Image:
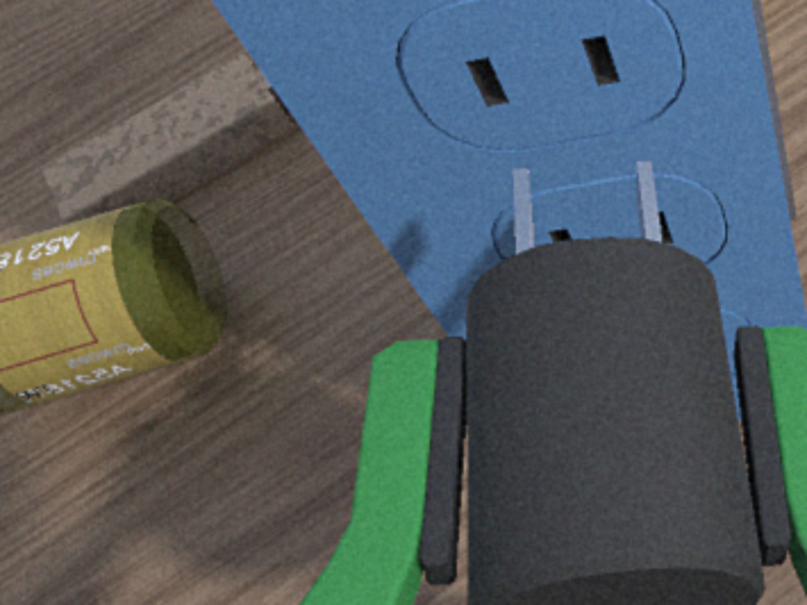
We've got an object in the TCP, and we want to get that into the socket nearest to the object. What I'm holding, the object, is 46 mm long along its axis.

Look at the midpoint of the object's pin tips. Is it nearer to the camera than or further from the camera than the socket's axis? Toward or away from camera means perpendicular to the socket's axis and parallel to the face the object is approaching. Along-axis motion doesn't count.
further
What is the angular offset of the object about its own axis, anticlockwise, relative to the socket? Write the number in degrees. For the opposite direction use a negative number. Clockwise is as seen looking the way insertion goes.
-13
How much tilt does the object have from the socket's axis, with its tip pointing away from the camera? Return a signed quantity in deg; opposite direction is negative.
1
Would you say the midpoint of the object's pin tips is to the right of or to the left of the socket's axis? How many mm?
right, 4 mm
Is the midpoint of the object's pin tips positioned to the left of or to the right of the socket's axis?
right
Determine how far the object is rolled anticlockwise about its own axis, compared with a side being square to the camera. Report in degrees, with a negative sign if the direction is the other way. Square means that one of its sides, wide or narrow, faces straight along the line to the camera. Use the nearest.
-1
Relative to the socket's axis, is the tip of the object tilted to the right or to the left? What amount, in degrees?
left, 2°
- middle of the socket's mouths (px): (544,72)
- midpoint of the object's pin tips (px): (583,181)
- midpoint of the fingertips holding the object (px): (602,343)
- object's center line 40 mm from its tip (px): (614,547)
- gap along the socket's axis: 12 mm
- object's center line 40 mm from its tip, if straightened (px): (599,550)
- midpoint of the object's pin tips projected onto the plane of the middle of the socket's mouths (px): (579,95)
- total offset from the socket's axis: 5 mm
